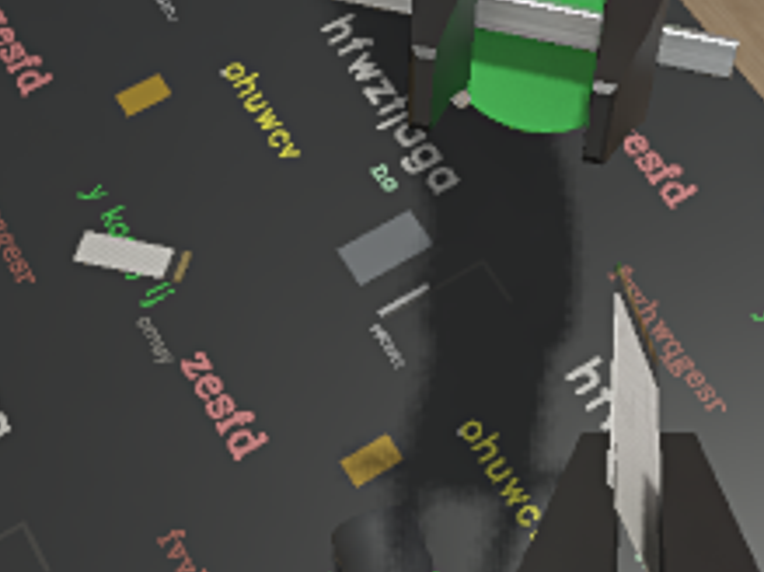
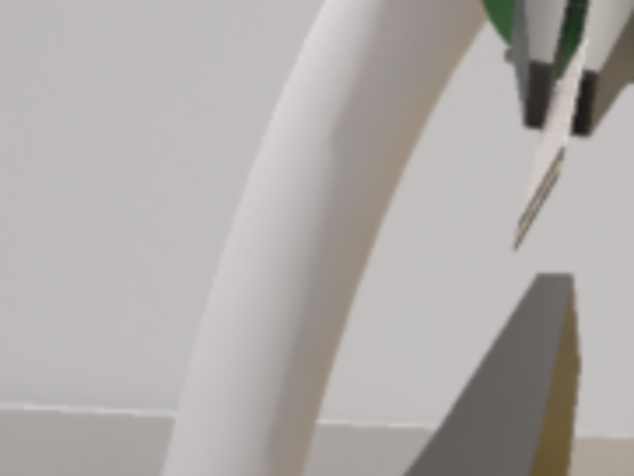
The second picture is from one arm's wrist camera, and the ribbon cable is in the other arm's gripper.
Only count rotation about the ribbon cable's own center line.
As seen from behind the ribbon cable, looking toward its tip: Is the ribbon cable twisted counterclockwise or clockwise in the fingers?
counterclockwise

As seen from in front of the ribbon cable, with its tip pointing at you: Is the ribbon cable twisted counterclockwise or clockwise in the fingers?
clockwise

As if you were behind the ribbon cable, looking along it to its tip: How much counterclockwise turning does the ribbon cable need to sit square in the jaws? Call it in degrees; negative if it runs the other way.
-20
